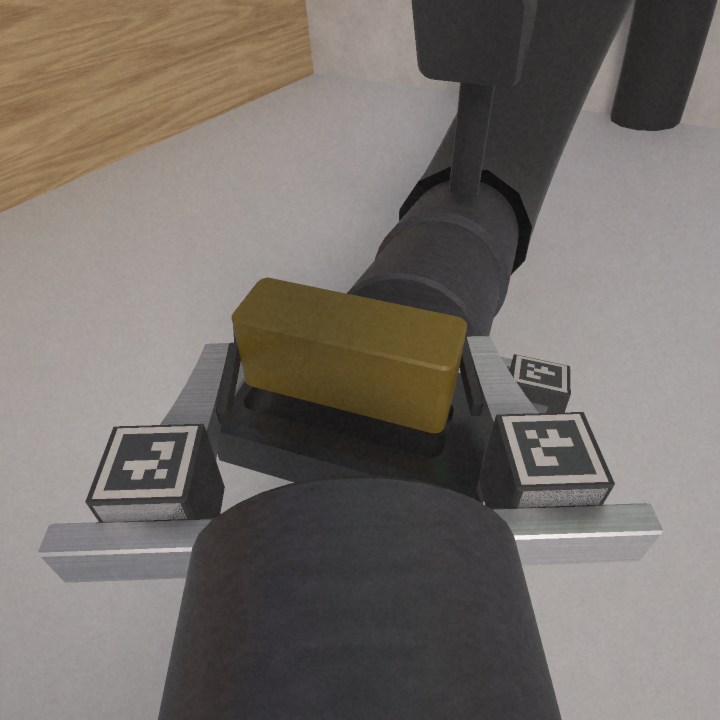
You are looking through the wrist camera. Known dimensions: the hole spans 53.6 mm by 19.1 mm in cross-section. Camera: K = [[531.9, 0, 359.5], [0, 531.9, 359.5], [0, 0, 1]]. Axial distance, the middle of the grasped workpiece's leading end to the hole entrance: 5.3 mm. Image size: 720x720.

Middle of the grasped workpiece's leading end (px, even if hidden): [349, 384]
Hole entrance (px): [347, 404]
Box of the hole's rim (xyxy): [239, 358, 456, 460]
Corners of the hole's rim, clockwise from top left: [270, 358], [456, 402], [440, 460], [239, 406]
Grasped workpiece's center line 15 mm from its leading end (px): [348, 342]
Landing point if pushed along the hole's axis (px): [349, 398]
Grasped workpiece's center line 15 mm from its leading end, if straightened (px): [348, 341]

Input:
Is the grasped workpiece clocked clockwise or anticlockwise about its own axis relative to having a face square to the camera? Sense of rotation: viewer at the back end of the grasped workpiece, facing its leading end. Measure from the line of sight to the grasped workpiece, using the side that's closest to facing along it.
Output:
Clockwise

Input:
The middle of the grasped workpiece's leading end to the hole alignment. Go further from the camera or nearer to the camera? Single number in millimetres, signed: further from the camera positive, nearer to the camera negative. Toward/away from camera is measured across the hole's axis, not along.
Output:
-2.3

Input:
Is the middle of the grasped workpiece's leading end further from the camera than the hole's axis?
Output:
Yes

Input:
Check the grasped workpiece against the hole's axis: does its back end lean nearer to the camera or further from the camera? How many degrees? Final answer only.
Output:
0 degrees

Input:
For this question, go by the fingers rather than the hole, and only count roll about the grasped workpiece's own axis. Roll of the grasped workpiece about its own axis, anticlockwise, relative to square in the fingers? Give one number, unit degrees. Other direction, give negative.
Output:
-20
